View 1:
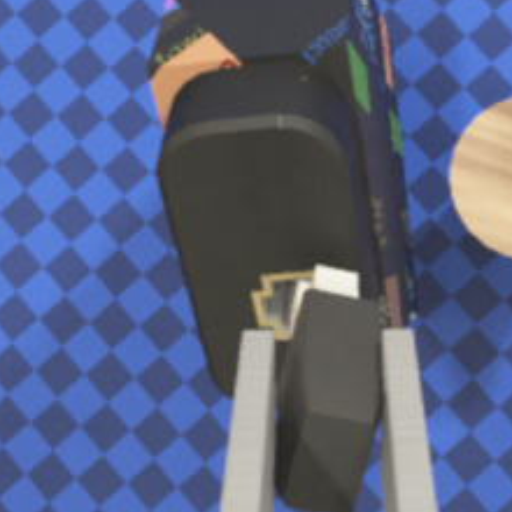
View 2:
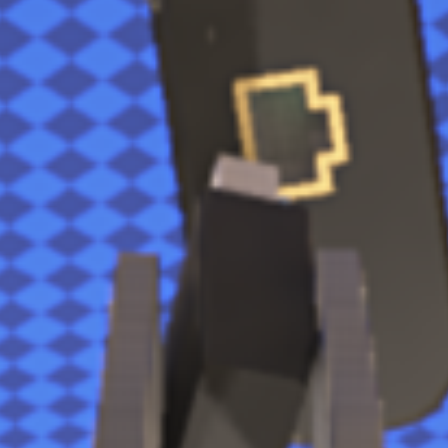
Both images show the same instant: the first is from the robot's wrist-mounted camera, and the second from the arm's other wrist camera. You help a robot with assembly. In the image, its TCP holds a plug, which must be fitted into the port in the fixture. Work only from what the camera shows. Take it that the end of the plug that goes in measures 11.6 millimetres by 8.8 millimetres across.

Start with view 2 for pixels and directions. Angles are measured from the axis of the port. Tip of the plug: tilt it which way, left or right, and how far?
2° to the left
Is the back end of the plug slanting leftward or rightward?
It slants leftward.
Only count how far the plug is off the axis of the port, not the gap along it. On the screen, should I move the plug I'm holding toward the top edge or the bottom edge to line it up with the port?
top
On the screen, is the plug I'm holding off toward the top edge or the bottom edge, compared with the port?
bottom
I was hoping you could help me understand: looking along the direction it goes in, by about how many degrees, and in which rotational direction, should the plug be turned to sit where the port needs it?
22° counterclockwise
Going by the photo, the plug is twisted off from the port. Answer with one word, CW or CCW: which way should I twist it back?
CCW
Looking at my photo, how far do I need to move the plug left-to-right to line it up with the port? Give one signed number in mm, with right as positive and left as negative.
+5.6 mm
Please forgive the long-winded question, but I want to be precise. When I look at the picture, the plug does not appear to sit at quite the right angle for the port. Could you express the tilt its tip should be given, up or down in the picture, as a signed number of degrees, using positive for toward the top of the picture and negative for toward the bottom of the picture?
-14°
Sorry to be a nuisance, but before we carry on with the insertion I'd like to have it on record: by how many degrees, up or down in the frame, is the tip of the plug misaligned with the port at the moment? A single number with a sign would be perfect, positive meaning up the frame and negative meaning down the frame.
+14°
